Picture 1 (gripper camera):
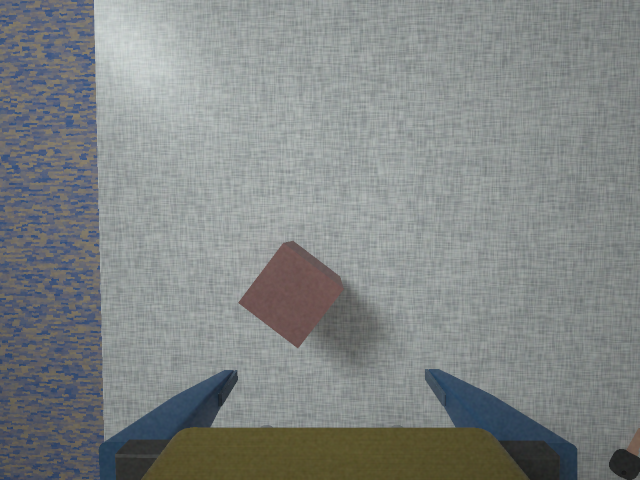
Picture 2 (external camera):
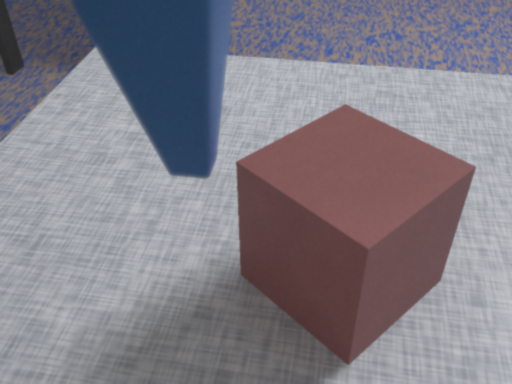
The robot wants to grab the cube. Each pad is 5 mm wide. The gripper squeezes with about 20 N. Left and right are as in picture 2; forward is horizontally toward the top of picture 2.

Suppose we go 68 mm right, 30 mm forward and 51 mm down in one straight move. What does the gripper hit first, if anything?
Nothing
